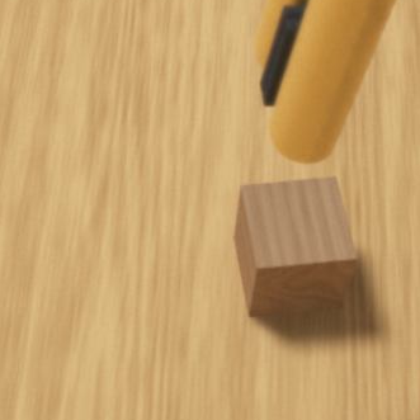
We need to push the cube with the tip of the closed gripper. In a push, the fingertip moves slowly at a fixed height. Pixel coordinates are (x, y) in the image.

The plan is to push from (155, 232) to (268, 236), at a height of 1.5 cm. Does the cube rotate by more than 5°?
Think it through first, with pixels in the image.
In the image, it goes mostly right.
The center of mass is at (292, 247). Projected to the push's height, it's at (294, 235).
The push's line passes through the center of mass.
Pushing right, through the center of mass, slides it with almost no turn.
Answer: No
